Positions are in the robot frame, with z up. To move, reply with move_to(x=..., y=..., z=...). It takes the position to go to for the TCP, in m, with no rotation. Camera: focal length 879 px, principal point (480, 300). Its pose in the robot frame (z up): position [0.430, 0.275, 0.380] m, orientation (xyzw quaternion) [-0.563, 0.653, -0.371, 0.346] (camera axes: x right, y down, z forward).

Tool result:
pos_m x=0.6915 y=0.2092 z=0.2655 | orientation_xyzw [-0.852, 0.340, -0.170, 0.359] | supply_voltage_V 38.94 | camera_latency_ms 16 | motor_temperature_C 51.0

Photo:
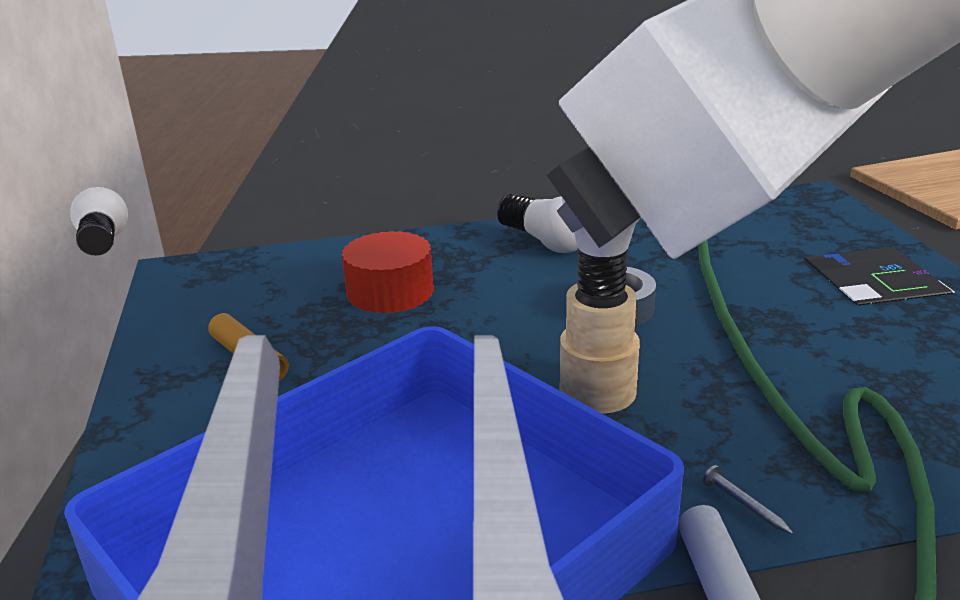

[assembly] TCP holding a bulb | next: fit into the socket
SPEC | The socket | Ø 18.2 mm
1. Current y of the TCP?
0.2092 m
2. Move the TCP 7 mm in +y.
move_to(x=0.6915, y=0.2162, z=0.2655)
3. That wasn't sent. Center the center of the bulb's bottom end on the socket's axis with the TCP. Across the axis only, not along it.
move_to(x=0.6914, y=0.2091, z=0.2655)
